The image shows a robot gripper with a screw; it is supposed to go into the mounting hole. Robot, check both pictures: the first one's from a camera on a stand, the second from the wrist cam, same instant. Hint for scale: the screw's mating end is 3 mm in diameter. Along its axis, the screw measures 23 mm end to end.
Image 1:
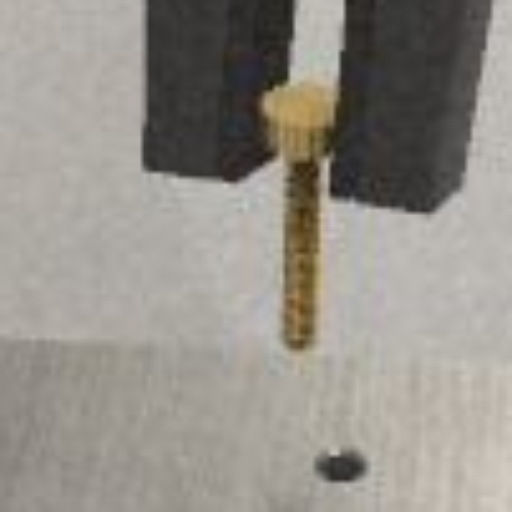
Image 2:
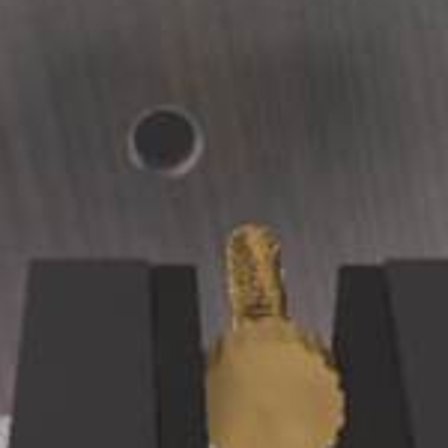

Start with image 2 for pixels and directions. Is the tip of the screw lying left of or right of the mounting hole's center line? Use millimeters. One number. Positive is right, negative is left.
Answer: 4
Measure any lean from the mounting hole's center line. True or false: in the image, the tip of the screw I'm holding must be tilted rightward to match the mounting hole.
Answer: False
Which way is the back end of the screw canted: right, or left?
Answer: It's canted left.
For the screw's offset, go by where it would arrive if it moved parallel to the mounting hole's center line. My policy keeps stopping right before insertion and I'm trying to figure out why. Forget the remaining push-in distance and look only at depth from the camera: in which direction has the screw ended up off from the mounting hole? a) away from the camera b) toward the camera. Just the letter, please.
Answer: a
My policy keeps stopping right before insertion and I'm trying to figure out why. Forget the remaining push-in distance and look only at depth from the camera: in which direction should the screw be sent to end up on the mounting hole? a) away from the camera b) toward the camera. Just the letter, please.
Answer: b
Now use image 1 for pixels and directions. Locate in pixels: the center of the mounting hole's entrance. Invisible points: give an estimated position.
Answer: (341, 464)
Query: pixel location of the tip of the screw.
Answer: (299, 342)
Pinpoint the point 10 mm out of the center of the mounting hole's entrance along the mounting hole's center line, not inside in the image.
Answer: (340, 364)
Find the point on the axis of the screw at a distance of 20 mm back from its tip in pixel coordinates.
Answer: (305, 133)
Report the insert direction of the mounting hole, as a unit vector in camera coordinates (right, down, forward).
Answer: [0.02, 0.89, 0.46]
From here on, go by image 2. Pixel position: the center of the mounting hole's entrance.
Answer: (165, 142)
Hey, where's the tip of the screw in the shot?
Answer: (252, 248)
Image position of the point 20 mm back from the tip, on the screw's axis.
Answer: (268, 387)
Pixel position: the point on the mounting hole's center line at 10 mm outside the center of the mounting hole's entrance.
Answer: (172, 194)
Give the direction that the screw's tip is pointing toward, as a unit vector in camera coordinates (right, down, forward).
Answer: [0.04, -0.33, 0.94]
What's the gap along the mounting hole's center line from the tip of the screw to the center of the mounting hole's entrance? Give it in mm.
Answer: 9 mm
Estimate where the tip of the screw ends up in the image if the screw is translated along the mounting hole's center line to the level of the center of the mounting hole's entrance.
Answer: (241, 200)
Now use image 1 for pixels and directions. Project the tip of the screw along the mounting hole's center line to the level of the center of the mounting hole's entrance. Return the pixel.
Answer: (300, 429)
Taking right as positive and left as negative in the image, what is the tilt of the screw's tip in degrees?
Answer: -2°
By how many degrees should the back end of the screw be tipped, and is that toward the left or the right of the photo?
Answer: 2°, toward the left.
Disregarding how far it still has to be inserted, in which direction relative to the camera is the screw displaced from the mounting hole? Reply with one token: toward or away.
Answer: away
